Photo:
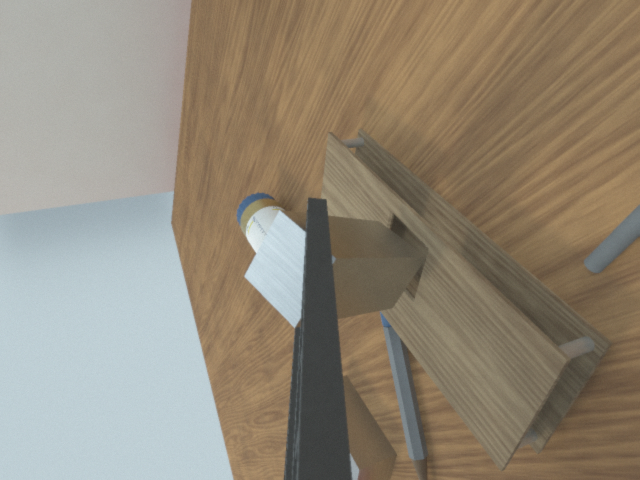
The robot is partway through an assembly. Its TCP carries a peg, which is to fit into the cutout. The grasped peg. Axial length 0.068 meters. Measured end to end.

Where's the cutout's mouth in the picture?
(401, 255)
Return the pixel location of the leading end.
(385, 264)
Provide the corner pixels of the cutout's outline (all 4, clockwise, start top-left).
(391, 213), (426, 249), (412, 299), (380, 261)
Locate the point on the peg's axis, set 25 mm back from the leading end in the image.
(356, 265)
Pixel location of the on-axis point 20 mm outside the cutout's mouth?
(363, 264)
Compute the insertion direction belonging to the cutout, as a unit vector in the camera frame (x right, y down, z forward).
[0.90, -0.18, 0.39]
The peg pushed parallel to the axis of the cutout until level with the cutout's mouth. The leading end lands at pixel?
(407, 259)
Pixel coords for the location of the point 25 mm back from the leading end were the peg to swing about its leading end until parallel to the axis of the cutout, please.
(334, 276)
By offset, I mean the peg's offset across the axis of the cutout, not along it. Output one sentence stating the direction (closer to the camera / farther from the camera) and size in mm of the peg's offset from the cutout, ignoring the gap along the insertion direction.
The peg is 3.9 mm closer to the camera.
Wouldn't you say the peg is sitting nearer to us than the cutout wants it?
Yes
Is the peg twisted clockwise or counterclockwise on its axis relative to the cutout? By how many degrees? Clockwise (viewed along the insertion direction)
1.7° clockwise
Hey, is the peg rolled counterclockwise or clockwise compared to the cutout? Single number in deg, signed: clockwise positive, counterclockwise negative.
1.7
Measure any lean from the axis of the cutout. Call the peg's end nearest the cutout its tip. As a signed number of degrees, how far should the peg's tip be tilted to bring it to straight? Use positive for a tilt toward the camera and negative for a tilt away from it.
+32.9°
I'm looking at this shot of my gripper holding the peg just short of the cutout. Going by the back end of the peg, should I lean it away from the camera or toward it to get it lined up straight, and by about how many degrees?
Away from the camera, 32.9°
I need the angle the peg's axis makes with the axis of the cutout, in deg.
33.3
